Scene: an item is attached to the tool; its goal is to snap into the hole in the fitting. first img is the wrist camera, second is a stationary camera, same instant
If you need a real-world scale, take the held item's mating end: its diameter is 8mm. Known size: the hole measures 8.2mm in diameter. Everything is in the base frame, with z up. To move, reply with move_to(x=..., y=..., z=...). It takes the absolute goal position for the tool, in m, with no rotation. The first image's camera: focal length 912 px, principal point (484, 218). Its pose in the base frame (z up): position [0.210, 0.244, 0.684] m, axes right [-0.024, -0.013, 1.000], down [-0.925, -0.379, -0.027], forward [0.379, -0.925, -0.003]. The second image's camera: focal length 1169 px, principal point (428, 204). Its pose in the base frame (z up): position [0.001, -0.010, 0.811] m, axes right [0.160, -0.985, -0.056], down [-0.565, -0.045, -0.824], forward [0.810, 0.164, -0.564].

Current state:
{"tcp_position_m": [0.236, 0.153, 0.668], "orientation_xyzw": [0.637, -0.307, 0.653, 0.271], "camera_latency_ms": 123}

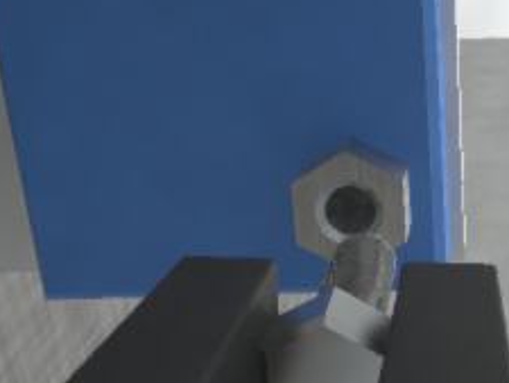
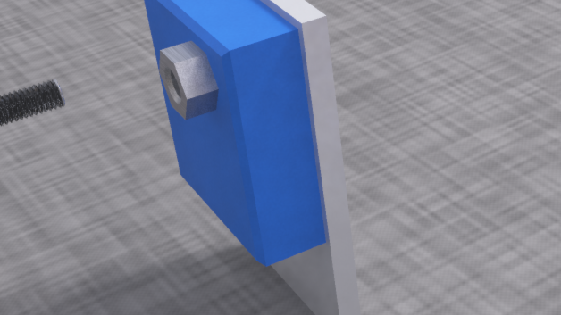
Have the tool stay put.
move_to(x=0.236, y=0.153, z=0.668)
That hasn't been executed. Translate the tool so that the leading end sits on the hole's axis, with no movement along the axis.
move_to(x=0.233, y=0.151, z=0.662)
